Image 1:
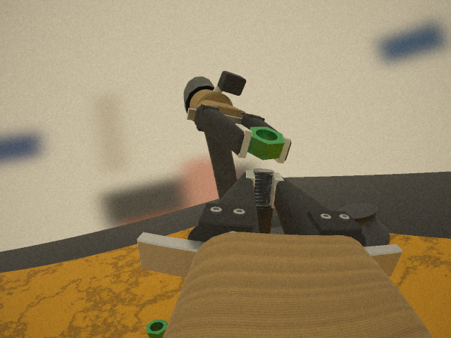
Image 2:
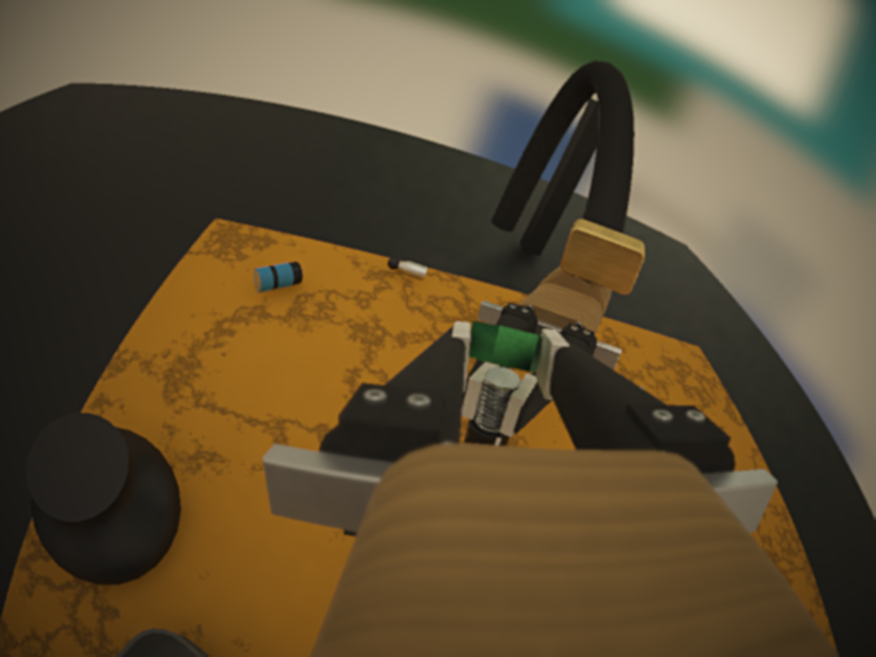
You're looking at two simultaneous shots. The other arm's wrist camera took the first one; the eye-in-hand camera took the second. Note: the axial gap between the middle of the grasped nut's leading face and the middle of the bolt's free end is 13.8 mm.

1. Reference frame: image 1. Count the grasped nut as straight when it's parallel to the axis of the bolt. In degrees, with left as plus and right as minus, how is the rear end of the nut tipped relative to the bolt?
-10°
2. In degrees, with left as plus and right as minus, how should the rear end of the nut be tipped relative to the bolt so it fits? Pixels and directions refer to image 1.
+10°
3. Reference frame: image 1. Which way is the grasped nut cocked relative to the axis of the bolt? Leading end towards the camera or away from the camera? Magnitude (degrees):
away, 28°
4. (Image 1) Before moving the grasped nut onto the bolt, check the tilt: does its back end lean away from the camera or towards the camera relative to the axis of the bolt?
towards
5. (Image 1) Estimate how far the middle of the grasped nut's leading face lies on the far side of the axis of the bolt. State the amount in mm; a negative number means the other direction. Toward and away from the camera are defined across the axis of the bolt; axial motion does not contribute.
+12
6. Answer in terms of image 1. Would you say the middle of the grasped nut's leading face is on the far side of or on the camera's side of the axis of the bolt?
far side
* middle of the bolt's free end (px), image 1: (263, 169)
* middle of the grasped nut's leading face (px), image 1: (262, 149)
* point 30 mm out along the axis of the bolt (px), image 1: (267, 128)
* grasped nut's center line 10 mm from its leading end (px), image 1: (265, 138)
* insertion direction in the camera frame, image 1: [-0.07, 0.99, 0.12]
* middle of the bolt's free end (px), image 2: (503, 377)
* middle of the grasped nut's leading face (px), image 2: (501, 364)
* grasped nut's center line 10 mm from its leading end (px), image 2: (507, 338)
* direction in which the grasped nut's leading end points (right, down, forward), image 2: [-0.23, 0.97, -0.01]
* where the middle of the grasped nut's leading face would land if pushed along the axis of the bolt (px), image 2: (494, 392)
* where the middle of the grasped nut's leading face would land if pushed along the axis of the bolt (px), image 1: (261, 167)
